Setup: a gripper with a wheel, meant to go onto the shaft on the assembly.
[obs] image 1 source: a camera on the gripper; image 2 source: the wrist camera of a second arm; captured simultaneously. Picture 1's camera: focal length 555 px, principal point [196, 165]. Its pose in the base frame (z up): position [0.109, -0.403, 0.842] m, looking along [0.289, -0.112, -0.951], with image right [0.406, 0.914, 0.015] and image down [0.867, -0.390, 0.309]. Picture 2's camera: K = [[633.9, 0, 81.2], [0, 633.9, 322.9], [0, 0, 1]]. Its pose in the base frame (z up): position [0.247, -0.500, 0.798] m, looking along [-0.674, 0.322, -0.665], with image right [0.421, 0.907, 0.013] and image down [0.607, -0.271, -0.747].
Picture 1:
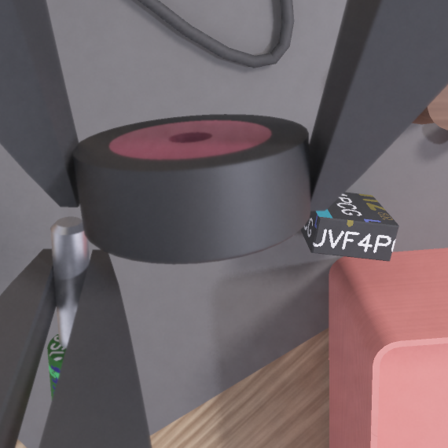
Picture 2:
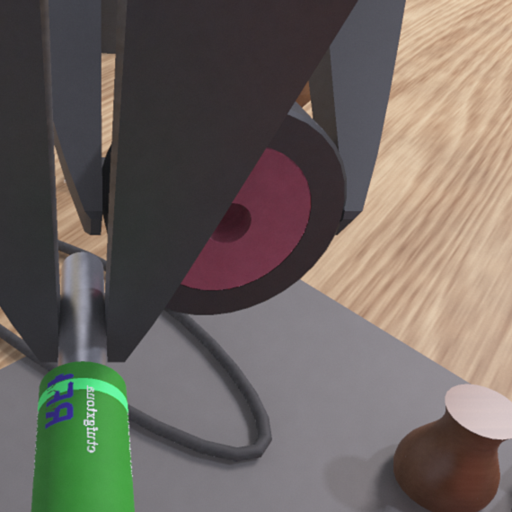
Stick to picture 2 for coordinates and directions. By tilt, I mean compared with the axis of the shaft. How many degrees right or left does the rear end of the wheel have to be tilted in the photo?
6° right.
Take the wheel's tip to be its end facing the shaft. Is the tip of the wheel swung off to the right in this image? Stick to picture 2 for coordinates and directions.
Yes.
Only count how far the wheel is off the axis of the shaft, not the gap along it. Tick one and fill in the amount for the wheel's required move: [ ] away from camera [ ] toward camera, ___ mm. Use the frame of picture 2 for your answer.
Away from camera, 1 mm
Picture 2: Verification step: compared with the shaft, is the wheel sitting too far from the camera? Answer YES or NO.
NO
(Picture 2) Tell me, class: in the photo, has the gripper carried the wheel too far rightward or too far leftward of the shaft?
It has carried it too far rightward.
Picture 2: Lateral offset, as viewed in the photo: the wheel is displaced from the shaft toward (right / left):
Right
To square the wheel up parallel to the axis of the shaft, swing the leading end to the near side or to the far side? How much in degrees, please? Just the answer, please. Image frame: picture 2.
2 degrees to the far side
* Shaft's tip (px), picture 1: [68, 221]
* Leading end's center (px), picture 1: [196, 215]
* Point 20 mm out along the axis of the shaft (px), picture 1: [63, 143]
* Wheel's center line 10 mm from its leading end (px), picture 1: [193, 174]
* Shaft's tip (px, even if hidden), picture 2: [82, 265]
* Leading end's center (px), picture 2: [228, 223]
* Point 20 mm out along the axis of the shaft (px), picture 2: [82, 213]
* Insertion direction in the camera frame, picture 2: [0.00, 0.68, -0.73]
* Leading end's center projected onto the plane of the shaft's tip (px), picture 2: [232, 238]
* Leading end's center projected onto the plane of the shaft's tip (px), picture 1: [196, 236]
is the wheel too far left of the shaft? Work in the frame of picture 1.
no
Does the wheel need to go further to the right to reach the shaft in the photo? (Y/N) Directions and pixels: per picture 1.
N
